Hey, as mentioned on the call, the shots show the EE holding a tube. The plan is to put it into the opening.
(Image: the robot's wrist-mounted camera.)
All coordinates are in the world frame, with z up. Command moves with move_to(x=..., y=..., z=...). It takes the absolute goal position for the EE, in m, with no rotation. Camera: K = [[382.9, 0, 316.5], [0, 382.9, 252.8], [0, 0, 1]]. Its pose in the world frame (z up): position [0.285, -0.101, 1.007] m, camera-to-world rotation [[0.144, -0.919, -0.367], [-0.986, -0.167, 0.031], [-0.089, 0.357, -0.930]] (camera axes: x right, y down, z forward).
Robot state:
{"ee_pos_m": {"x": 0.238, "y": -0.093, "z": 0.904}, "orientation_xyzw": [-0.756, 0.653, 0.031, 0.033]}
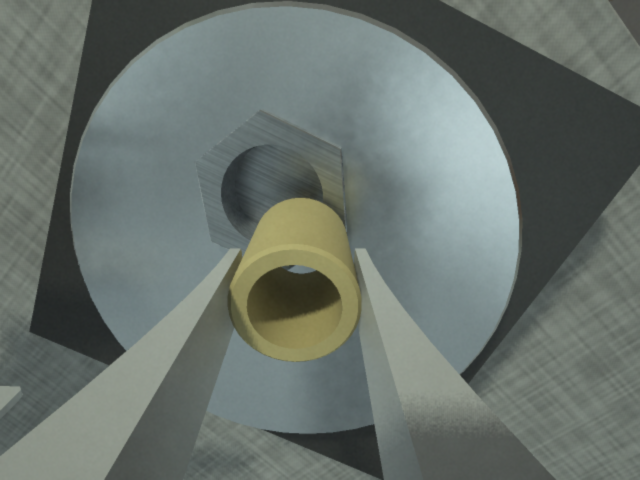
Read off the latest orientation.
[-0.756, 0.653, 0.031, 0.033]

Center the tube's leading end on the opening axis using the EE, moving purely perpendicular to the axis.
move_to(x=0.251, y=-0.080, z=0.904)

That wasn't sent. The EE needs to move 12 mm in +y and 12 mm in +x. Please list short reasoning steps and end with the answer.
Now at {"x": 0.238, "y": -0.093, "z": 0.904}
Move by {"x": 0.012, "y": 0.012, "z": 0.000}
x: 0.238 + 0.012 = 0.250
y: -0.093 + 0.012 = -0.081
z: 0.904 + 0.000 = 0.904
=> move_to(x=0.250, y=-0.081, z=0.904)
